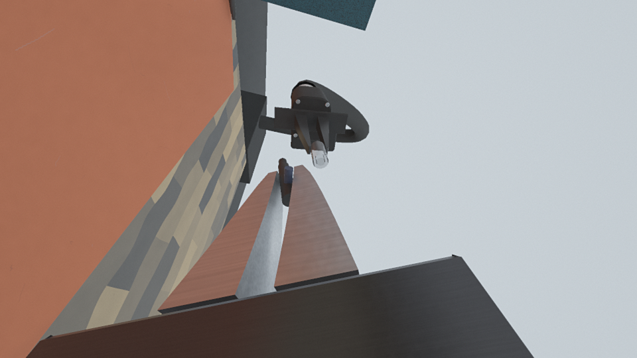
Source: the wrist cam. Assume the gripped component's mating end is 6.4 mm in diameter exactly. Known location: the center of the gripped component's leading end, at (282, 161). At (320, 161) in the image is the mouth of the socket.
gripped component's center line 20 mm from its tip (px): (285, 174)
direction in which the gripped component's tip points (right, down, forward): [-0.23, -0.52, 0.82]
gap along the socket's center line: 4.3 mm
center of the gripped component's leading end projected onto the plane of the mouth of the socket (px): (282, 158)
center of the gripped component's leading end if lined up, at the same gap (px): (321, 164)
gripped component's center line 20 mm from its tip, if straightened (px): (281, 175)
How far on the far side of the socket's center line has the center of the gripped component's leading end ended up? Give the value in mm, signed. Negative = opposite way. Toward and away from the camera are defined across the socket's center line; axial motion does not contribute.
-5.4
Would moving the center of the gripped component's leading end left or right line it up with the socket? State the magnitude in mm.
29.8 mm right
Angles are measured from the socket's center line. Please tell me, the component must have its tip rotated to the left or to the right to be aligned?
To the right.
